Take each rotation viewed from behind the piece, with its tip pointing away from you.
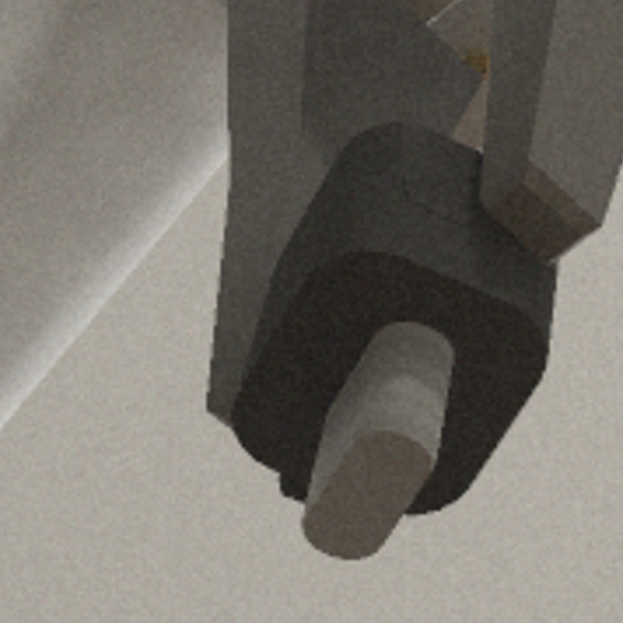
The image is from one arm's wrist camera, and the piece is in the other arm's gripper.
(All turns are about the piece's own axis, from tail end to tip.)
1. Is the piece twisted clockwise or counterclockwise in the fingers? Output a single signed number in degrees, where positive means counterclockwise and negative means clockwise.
-19
